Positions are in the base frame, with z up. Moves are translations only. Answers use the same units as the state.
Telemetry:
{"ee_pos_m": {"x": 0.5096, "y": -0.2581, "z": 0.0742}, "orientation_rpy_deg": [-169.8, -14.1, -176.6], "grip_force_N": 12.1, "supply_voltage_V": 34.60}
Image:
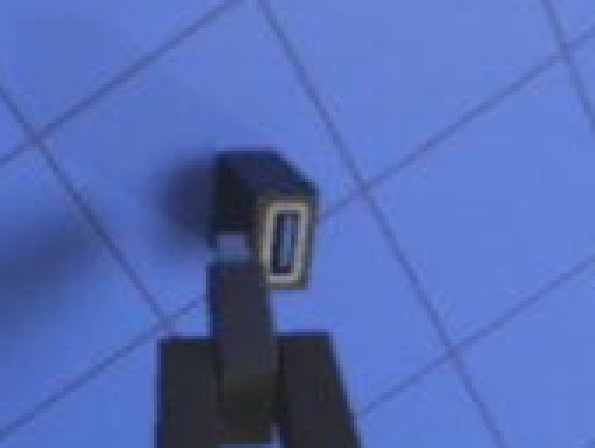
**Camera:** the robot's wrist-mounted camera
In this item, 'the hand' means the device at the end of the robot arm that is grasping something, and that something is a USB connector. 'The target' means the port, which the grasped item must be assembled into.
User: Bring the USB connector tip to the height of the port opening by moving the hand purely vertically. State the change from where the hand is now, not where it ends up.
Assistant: {"x": 0.0000, "y": 0.0000, "z": -0.0048}
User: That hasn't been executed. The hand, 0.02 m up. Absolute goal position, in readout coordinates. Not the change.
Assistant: {"x": 0.5096, "y": -0.2581, "z": 0.0942}
